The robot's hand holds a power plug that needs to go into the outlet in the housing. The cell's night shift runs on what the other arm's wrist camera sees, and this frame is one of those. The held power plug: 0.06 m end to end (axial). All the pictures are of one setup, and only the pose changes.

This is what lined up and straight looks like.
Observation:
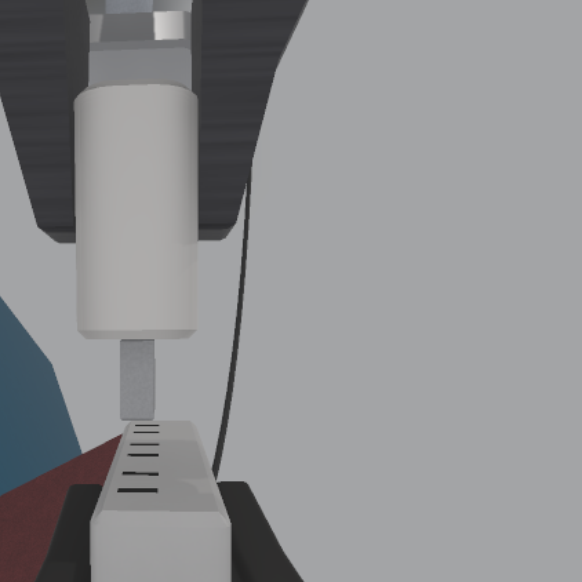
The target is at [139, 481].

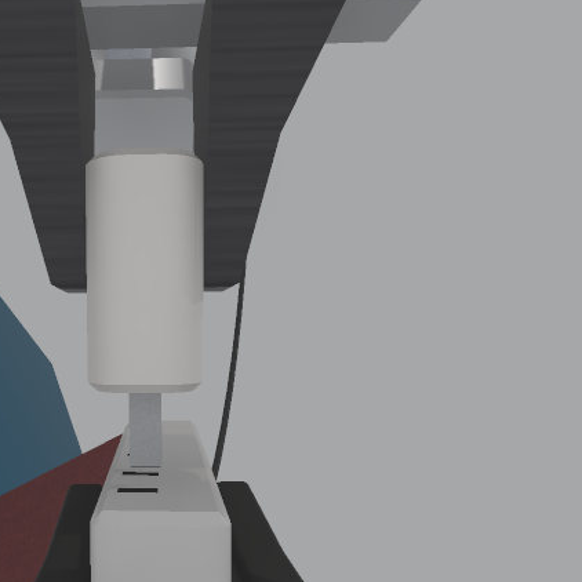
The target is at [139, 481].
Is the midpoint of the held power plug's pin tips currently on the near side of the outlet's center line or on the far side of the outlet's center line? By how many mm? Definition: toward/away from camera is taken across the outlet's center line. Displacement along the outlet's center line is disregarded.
Far side, 4.8 mm

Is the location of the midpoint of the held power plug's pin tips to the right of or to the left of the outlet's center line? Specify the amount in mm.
Right, 1.4 mm

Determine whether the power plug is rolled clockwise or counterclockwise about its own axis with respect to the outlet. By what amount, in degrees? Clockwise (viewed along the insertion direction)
Counterclockwise, 2°

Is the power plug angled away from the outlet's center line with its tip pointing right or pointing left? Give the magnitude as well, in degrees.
0°

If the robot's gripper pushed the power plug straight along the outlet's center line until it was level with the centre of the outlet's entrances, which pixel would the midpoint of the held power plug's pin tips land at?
[145, 475]

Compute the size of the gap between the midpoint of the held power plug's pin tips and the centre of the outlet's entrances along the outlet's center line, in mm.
3.3 mm

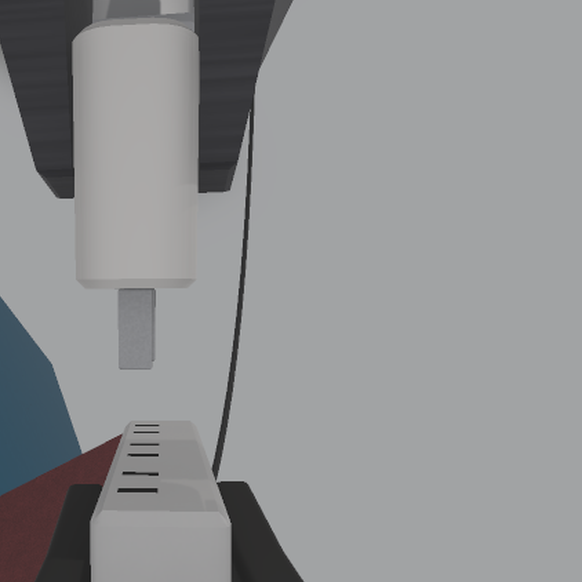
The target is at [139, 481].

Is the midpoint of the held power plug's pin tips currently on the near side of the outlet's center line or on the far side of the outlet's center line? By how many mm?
Far side, 1.9 mm

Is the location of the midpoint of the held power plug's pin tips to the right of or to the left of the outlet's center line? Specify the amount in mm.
Left, 0.1 mm

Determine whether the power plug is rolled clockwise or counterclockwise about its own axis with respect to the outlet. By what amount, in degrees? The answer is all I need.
Clockwise, 2°

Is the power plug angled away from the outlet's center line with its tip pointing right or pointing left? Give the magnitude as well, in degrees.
0°

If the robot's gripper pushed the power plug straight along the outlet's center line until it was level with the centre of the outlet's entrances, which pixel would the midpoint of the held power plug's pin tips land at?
[138, 479]

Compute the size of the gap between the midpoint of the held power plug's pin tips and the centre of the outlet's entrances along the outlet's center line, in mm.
23.2 mm

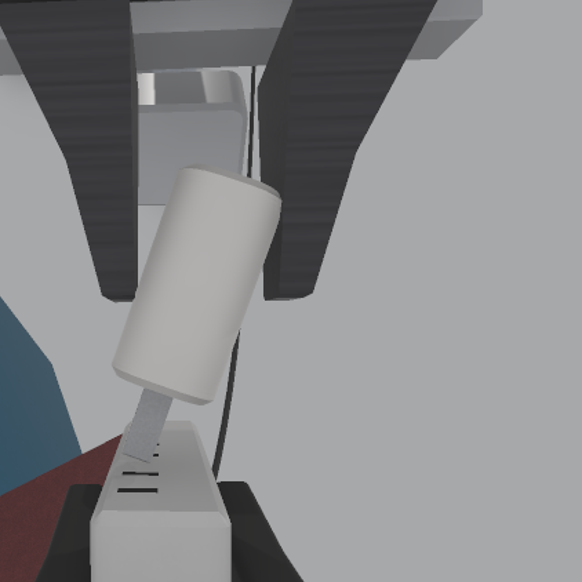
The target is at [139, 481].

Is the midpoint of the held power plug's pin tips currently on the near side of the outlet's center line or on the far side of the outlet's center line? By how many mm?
Far side, 11.9 mm

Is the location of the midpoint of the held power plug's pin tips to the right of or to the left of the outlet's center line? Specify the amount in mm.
Left, 0.4 mm

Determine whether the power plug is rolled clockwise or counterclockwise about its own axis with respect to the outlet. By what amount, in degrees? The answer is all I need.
0°

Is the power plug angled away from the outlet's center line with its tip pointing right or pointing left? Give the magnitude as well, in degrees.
Left, 19°

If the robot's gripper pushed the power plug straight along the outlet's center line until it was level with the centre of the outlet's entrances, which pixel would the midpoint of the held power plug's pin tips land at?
[137, 467]

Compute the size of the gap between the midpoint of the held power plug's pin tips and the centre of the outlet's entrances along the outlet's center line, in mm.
3.5 mm

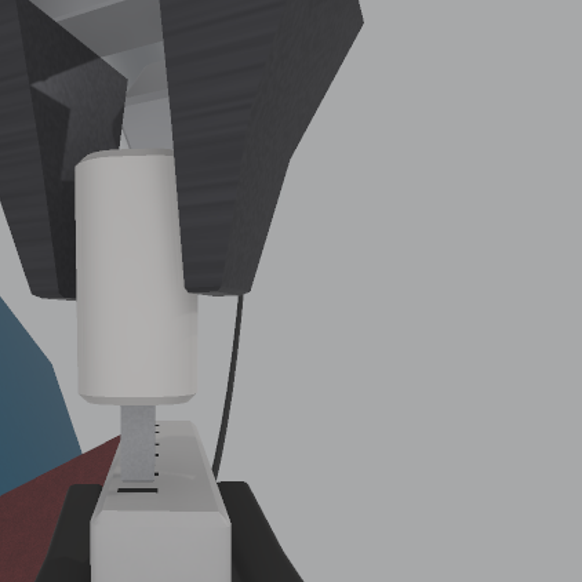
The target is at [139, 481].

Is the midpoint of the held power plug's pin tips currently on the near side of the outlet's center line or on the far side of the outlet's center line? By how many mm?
0.0 mm

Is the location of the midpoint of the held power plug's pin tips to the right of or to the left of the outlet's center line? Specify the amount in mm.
0.0 mm

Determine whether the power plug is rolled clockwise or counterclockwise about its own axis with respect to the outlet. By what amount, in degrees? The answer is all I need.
0°

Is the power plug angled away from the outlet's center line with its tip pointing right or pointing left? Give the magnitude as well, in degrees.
0°

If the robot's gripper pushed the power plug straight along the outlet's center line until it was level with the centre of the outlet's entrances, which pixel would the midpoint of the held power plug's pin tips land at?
[139, 481]

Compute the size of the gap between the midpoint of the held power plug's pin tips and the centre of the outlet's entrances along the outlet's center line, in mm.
1.7 mm

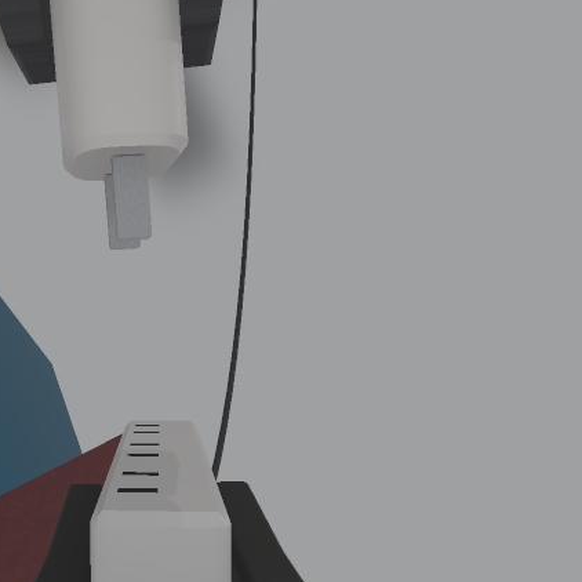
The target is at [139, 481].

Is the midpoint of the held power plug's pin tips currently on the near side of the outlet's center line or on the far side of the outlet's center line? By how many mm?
Far side, 0.3 mm

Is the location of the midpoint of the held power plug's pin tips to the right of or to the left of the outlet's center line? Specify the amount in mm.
Left, 1.5 mm

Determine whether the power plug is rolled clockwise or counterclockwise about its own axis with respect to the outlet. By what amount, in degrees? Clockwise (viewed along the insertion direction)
Counterclockwise, 12°

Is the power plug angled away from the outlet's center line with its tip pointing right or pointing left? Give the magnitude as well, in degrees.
Right, 4°

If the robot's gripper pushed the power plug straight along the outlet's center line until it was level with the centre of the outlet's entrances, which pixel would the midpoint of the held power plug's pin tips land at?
[131, 481]

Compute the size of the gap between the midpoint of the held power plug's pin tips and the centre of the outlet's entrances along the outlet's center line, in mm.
46.9 mm

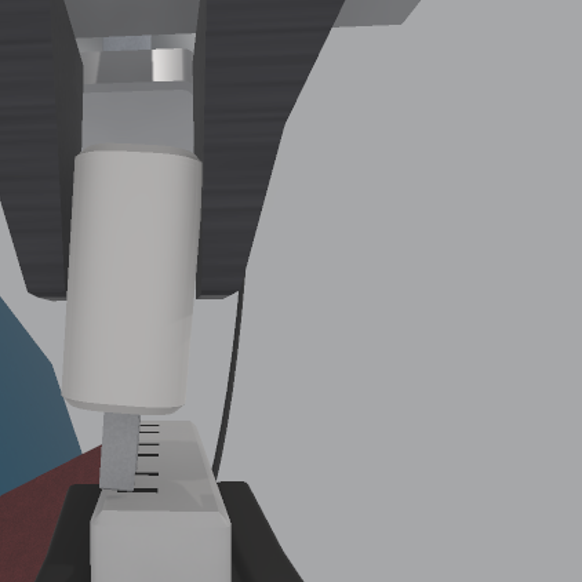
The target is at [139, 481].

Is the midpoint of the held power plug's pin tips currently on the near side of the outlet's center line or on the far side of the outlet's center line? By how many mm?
Near side, 3.4 mm

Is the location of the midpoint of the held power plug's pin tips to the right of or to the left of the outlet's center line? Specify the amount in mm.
Left, 3.9 mm

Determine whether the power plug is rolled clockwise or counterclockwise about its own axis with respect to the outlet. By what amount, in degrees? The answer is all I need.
0°

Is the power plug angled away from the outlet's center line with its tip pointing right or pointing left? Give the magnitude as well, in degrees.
Left, 4°

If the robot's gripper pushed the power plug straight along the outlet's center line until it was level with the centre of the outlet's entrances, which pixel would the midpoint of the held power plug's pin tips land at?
[119, 486]

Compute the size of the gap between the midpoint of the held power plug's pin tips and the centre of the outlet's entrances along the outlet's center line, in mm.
1.3 mm

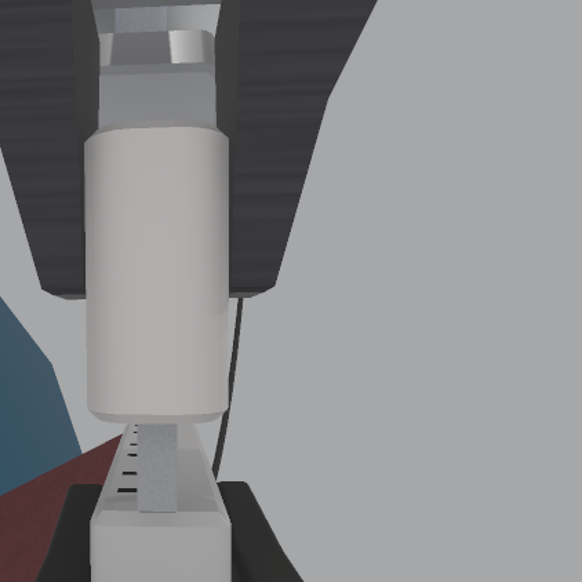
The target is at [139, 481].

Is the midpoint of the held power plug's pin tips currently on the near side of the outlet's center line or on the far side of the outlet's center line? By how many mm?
Near side, 15.9 mm

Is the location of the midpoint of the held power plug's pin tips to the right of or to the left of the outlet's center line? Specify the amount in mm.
Right, 3.5 mm

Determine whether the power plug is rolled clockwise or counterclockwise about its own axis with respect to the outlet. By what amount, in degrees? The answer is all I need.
0°

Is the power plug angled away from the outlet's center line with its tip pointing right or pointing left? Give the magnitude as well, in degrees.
0°

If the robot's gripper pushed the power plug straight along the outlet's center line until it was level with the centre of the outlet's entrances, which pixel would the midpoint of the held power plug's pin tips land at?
[157, 505]

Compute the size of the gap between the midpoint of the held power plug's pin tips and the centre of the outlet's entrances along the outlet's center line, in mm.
0.9 mm
